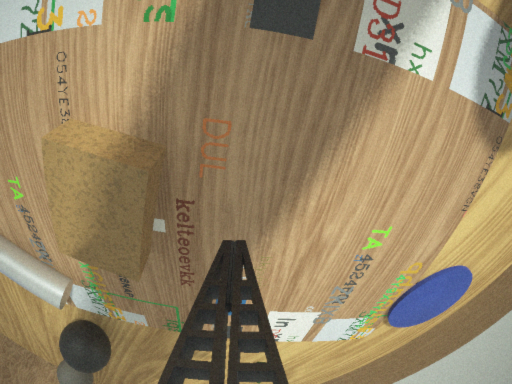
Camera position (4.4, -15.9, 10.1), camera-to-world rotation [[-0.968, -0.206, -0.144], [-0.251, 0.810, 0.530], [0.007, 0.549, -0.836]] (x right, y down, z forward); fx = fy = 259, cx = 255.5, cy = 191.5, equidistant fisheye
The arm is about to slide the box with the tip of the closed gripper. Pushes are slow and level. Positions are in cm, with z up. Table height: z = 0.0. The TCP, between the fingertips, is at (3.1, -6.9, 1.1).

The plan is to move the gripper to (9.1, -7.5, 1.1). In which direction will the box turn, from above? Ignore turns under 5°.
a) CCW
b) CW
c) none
c

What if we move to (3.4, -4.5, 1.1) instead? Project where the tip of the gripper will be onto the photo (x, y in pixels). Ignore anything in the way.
(220, 274)

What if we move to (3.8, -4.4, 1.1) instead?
(211, 274)
